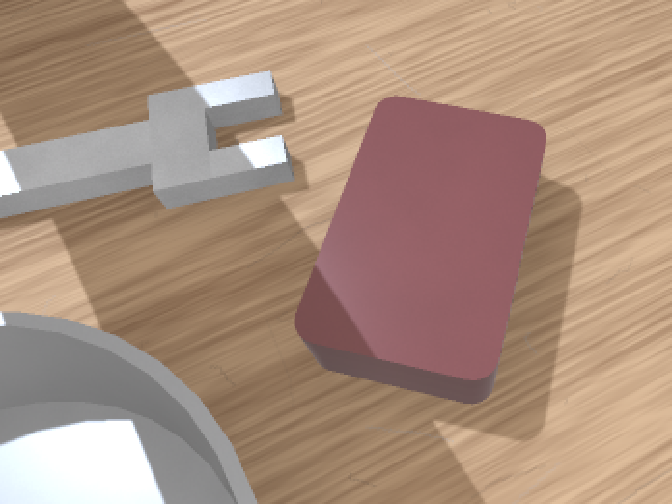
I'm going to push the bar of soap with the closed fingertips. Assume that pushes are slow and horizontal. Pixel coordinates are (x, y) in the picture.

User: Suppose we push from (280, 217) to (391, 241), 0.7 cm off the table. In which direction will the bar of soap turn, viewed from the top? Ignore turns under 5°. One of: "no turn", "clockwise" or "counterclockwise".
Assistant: no turn
